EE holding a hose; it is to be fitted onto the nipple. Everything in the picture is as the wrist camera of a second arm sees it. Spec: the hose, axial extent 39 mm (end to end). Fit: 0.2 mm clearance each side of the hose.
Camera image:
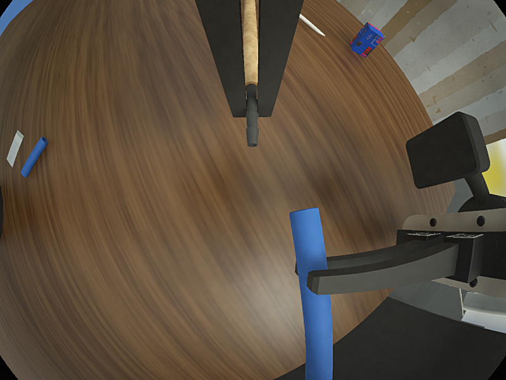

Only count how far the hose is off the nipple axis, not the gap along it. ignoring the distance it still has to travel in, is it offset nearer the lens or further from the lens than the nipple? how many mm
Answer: nearer the lens, 4 mm
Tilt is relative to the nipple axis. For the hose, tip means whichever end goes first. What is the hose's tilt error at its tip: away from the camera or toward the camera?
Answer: The tip is off by 2° away from the camera.
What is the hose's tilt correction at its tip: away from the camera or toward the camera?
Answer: The tip needs 2° toward the camera.
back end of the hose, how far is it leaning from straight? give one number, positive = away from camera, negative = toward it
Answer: -2°
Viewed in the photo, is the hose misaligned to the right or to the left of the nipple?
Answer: Right
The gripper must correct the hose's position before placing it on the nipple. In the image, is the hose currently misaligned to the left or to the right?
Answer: To the right
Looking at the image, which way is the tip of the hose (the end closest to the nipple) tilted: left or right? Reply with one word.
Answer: left
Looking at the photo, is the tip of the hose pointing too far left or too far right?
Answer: It's pointing too far left.
